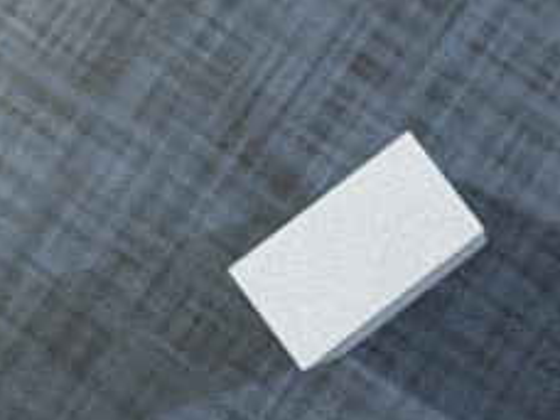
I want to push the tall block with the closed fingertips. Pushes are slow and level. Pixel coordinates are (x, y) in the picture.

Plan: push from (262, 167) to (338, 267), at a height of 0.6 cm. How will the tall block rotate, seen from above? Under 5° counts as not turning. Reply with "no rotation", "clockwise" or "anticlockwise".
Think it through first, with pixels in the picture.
In the picture, it goes mostly down.
The center of mass is at (373, 254). Projected to the push's height, it's at (384, 258).
The push's line passes left of the center of mass.
Pushing down, left of the center of mass, turns it counterclockwise.
Answer: anticlockwise
